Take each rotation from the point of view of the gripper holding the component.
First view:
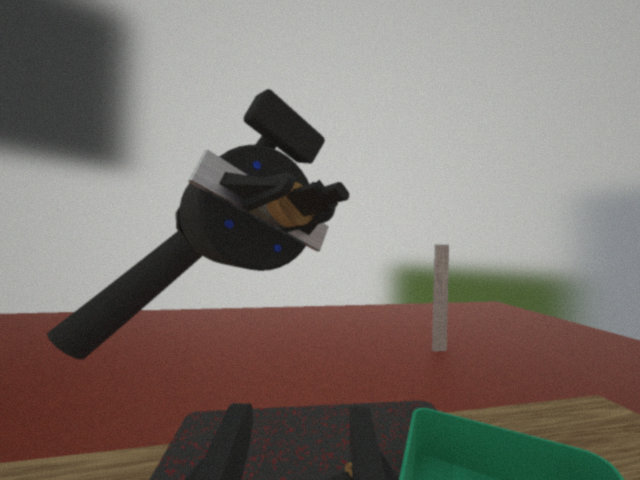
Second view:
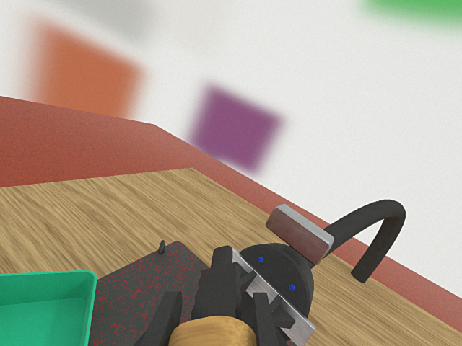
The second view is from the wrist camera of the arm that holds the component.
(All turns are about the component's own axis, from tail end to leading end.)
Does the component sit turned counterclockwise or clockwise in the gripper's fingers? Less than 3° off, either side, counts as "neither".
counterclockwise

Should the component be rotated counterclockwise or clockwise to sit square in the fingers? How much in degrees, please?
clockwise, 19°
